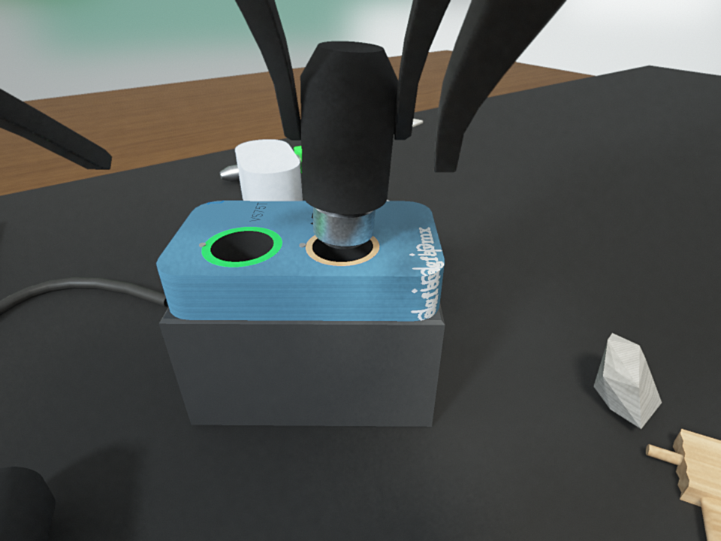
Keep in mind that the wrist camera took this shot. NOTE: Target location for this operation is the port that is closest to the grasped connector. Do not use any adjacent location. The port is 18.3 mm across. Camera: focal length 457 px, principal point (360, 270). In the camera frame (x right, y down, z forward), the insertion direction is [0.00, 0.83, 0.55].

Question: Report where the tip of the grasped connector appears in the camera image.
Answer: (343, 238)
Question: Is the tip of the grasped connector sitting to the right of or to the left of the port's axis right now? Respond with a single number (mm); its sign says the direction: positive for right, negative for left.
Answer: 0
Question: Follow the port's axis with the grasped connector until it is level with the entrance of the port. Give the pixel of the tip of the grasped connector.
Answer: (343, 245)
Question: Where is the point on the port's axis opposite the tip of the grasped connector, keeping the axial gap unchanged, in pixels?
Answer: (342, 238)
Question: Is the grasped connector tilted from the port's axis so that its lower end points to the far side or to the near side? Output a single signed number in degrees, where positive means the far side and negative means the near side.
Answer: +1
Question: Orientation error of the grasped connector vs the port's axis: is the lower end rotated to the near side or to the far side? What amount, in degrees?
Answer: far side, 1°
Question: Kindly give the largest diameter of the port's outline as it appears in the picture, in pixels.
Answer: 61 px
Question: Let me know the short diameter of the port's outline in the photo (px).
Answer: 31 px
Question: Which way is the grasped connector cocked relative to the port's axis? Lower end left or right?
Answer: left
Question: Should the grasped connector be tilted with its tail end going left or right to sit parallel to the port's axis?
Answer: left
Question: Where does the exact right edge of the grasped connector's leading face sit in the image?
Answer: (363, 238)
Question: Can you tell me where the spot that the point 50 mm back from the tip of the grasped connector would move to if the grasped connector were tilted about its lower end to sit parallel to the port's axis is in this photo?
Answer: (338, 51)
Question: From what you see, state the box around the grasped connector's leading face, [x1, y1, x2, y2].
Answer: [322, 227, 363, 249]
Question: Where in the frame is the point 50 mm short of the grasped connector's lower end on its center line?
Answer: (350, 52)
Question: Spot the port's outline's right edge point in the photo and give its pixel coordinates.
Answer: (373, 245)
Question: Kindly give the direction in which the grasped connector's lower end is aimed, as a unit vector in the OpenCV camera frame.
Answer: [-0.06, 0.82, 0.57]
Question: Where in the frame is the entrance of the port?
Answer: (342, 245)
